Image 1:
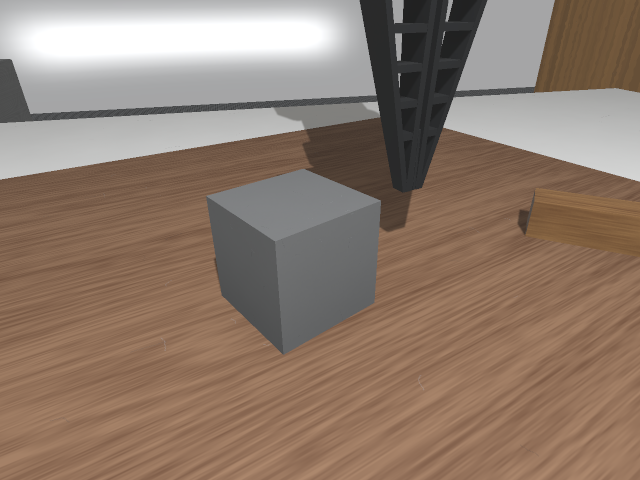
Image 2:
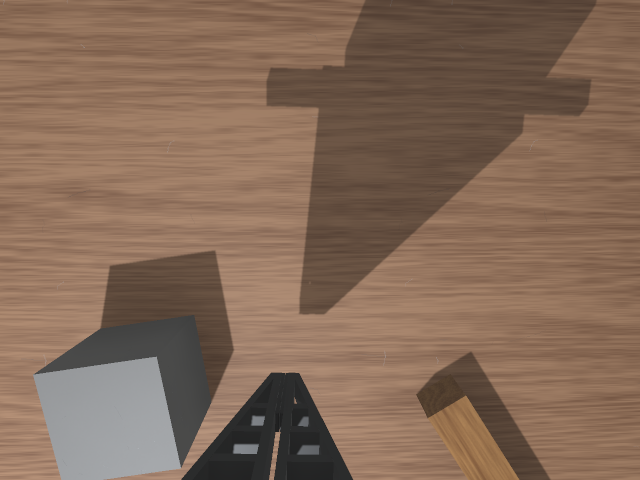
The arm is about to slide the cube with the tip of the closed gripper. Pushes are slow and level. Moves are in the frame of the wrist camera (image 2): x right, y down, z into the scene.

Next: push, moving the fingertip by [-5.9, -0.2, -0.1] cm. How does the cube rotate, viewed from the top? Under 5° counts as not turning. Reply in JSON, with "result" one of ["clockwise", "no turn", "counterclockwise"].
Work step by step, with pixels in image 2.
The push goes from [285, 380] to [150, 376].
In image 2, it goes mostly left.
The center of mass is at [136, 390]. Projected to the push's height, it's at [125, 403].
The push's line passes above the center of mass.
Pushing left, above the center of mass, turns it counterclockwise.
Answer: {"result": "counterclockwise"}
